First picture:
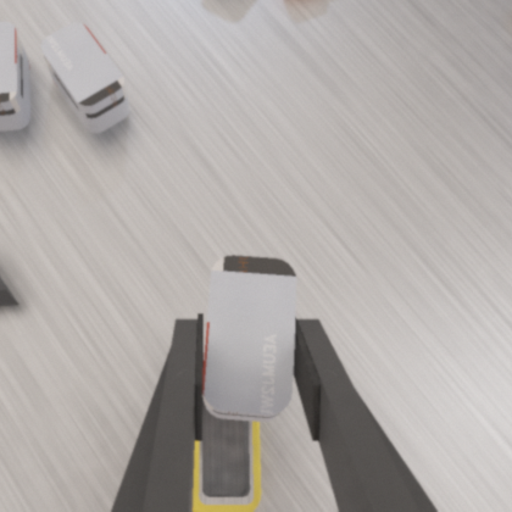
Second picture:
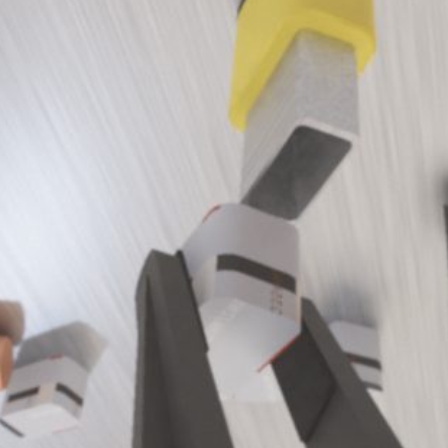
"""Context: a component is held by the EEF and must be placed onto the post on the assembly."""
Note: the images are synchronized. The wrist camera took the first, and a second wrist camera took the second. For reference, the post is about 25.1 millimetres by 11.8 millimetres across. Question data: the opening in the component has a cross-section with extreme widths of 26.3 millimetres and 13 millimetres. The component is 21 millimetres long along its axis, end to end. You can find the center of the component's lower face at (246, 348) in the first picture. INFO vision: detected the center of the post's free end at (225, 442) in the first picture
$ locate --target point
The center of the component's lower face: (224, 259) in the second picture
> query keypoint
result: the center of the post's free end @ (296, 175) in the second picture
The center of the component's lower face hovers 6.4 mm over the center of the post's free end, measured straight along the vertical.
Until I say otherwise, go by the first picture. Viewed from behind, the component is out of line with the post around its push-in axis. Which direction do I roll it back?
Counterclockwise

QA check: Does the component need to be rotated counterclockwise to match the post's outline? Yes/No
Yes

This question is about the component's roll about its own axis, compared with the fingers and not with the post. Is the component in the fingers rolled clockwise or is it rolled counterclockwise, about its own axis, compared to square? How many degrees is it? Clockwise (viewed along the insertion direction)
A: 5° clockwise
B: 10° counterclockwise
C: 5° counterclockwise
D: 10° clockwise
A

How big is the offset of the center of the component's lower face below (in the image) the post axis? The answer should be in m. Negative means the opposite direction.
-0.020

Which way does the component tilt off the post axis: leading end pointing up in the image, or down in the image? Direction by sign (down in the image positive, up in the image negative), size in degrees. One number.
0
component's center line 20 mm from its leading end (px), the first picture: (250, 332)
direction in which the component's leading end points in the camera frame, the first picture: [0.01, 0.37, 0.93]
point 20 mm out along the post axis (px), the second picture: (294, 263)
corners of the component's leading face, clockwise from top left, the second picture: (221, 194), (310, 229), (226, 315), (148, 287)
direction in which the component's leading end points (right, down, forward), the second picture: [0.15, -0.76, 0.63]
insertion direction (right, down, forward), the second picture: [0.17, -0.75, 0.64]
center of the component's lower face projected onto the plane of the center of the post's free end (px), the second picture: (226, 234)
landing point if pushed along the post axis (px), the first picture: (244, 352)

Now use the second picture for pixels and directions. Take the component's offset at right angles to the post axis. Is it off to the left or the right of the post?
left

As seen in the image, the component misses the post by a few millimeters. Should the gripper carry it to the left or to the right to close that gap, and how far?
To the right, 12 mm
